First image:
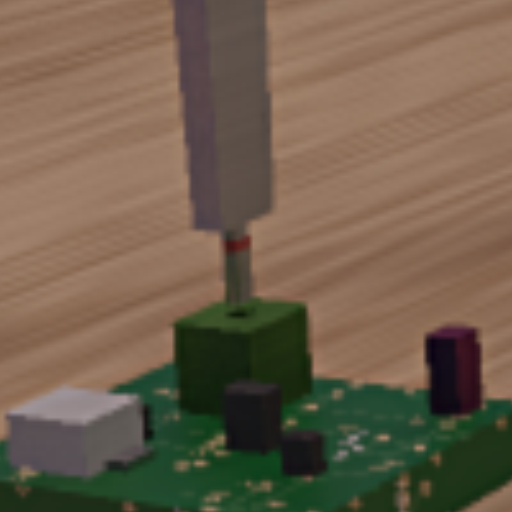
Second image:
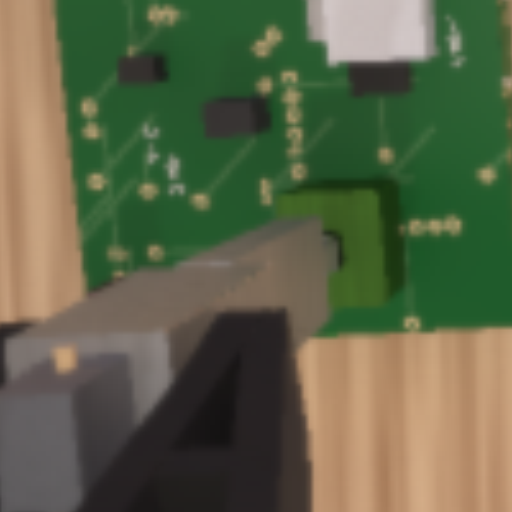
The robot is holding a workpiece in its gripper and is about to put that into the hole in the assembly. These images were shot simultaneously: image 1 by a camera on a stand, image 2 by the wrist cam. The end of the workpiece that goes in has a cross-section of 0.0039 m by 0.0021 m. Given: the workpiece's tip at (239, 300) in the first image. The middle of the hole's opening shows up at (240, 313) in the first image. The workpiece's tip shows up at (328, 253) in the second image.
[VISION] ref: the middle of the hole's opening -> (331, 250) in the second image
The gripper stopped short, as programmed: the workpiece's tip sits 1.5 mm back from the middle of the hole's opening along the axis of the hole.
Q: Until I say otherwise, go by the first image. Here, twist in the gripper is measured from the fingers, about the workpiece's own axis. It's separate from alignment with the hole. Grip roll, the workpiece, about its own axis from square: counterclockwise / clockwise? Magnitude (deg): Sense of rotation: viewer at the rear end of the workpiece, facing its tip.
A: Unclear from this view: somewhere between 21 degrees clockwise and 12 degrees counterclockwise. I'd look again from closer, or from another side.
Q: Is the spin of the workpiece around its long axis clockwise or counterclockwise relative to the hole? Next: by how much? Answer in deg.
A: Unclear from this view: somewhere between 20 degrees clockwise and 13 degrees counterclockwise. A closer look or another angle would help.
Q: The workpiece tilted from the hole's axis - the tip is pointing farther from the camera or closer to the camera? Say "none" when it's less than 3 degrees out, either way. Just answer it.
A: none
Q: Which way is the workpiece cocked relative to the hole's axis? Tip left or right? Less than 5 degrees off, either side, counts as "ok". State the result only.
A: ok
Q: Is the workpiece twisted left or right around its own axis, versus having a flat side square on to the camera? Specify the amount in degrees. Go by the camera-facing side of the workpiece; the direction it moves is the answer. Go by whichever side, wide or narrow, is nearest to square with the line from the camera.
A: Hard to tell from this view: somewhere between 82 degrees left and 15 degrees left. I'd look again from closer, or from another side.
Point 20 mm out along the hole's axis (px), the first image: (228, 135)
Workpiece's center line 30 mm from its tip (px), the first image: (222, 33)
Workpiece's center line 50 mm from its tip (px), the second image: (169, 362)
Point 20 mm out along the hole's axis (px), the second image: (279, 286)
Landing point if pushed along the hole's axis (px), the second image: (331, 250)
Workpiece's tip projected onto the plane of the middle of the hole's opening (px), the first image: (240, 313)
